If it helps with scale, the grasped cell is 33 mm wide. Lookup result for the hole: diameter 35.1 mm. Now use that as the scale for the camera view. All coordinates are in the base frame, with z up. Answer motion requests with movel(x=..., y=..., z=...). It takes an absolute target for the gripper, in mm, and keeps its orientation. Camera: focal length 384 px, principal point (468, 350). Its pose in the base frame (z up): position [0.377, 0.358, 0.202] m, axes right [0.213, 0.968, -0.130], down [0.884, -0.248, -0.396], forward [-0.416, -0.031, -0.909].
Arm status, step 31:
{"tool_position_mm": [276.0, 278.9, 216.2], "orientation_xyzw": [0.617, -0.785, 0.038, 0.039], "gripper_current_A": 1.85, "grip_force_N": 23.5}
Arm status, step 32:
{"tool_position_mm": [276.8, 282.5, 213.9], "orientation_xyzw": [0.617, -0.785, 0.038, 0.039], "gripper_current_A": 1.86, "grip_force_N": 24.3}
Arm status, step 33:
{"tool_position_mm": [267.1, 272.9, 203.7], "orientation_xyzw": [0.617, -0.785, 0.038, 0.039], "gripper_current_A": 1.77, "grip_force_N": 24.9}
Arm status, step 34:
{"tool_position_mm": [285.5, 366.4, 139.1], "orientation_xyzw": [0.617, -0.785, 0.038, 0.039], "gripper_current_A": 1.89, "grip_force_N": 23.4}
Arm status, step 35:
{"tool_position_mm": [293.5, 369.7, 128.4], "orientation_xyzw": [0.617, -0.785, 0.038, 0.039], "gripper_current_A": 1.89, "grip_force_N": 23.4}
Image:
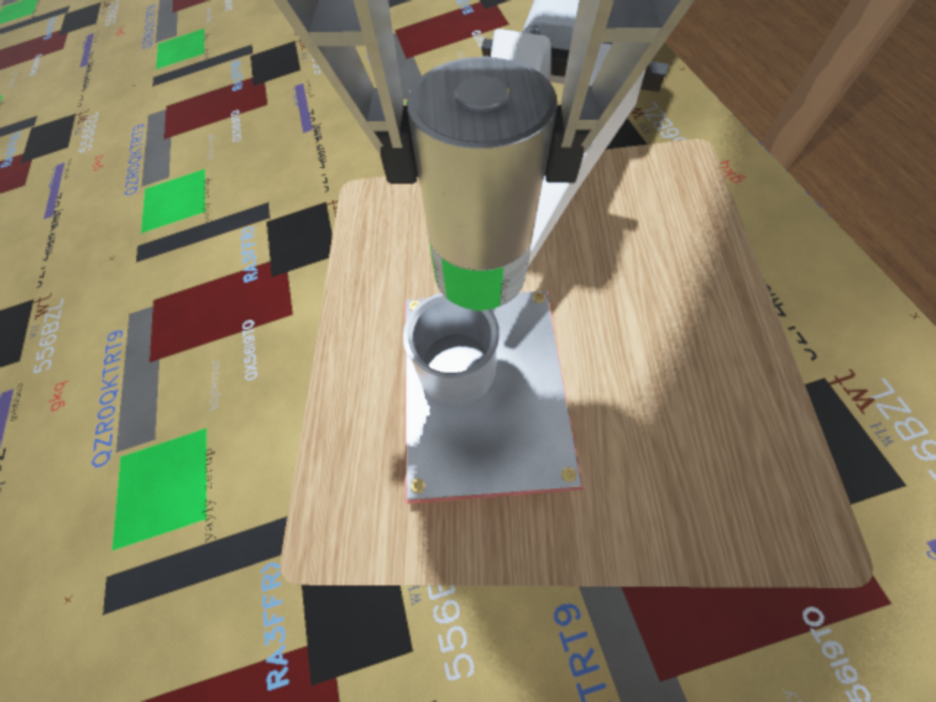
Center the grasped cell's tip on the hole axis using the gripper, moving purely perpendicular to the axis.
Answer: movel(x=297.5, y=356.4, z=129.8)
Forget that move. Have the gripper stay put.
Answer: movel(x=293.5, y=369.7, z=128.4)
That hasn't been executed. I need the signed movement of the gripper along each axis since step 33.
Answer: [26.4, 96.8, -75.3]
